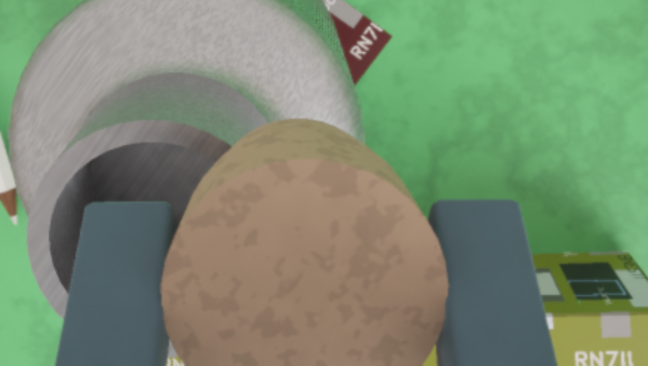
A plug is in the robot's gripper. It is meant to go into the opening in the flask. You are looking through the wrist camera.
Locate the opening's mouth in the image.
x=154, y=242
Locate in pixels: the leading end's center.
x=297, y=200
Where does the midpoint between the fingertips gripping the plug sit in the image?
x=302, y=217
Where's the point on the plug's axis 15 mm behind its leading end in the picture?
x=301, y=246
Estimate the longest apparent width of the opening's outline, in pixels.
211
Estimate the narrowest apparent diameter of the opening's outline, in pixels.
194
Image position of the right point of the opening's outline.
x=257, y=258
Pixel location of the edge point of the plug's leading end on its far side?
x=283, y=278
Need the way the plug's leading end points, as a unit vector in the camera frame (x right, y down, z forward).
[-0.02, -0.18, 0.98]
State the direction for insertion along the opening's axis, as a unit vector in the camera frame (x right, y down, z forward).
[-0.01, -0.17, 0.98]
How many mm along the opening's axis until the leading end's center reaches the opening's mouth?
2 mm
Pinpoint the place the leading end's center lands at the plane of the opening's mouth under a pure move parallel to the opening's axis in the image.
x=297, y=194
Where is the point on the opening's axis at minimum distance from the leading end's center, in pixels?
x=152, y=248
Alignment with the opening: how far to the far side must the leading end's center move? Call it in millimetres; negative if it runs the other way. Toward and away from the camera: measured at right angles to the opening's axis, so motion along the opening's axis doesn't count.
11
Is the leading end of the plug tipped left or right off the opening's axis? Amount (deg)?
1 degree left
